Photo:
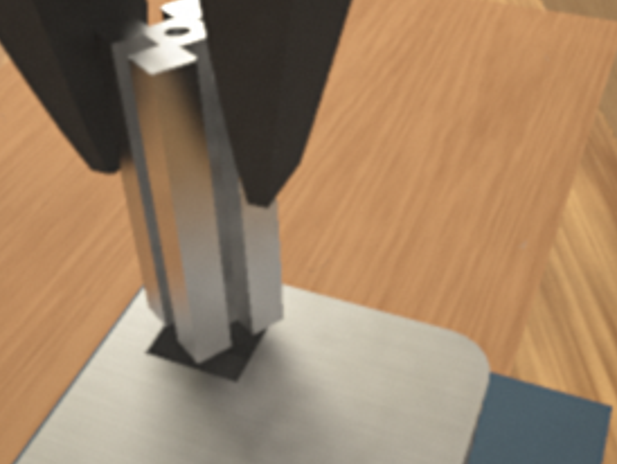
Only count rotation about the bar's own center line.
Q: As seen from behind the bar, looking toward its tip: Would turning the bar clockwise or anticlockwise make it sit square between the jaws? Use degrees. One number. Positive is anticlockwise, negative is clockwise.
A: 32
